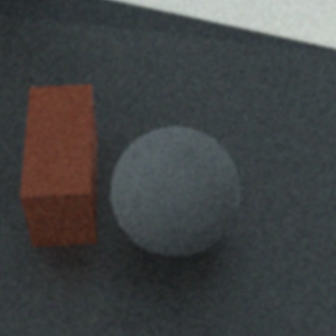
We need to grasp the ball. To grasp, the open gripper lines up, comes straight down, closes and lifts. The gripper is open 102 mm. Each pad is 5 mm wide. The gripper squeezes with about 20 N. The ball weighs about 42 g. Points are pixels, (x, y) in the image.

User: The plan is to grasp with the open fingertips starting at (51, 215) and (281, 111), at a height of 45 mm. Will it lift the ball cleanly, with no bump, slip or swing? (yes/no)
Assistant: no
